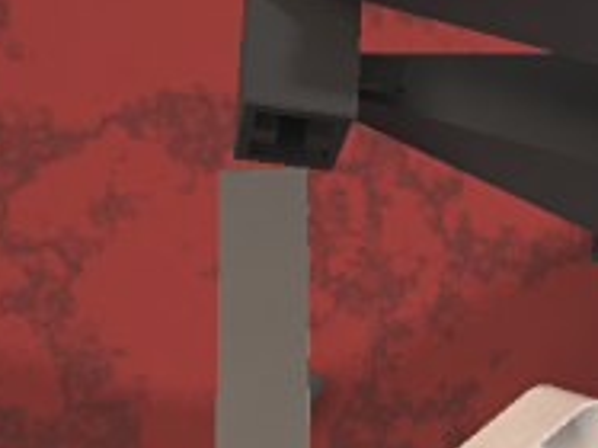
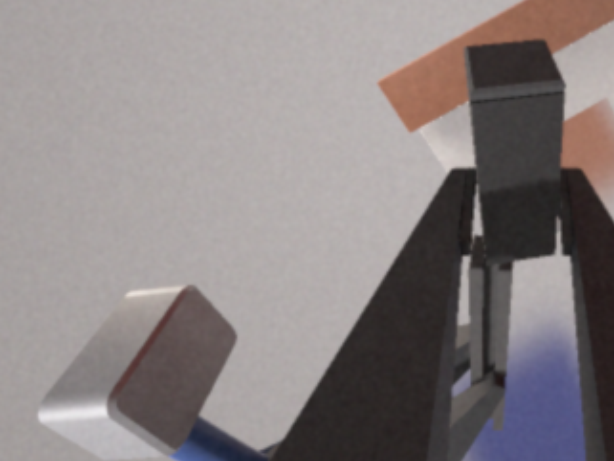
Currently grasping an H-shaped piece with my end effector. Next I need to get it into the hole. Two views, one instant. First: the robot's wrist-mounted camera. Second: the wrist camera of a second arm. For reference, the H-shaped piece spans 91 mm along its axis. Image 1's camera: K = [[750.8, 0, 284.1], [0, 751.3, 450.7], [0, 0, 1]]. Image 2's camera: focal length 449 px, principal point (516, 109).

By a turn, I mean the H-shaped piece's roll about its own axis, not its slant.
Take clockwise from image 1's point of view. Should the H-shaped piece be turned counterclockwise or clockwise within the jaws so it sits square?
clockwise
